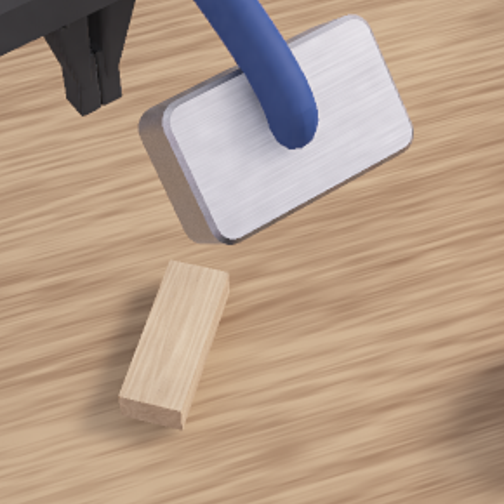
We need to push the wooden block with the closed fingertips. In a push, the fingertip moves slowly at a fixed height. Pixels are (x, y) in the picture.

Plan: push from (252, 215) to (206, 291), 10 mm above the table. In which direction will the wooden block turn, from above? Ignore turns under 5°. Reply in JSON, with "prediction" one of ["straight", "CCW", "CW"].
{"prediction": "straight"}
